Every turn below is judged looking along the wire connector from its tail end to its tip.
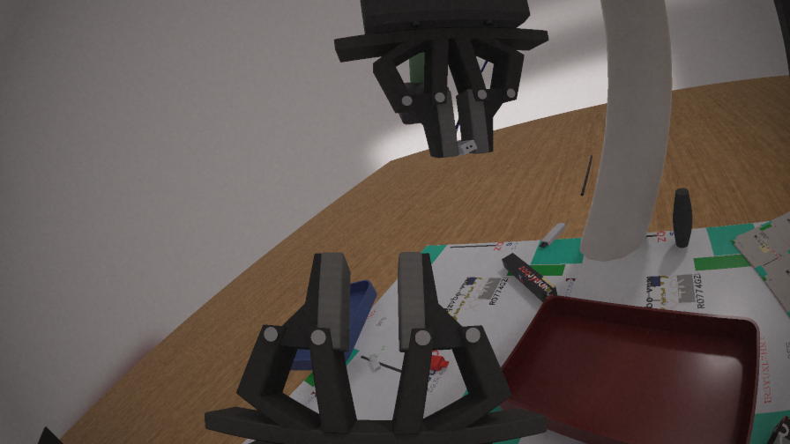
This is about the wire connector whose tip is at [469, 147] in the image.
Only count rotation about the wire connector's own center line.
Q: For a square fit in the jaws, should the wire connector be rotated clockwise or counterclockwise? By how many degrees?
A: counterclockwise, 18.6 deg
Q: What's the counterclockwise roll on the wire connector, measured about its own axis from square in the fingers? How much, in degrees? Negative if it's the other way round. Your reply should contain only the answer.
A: -18.6
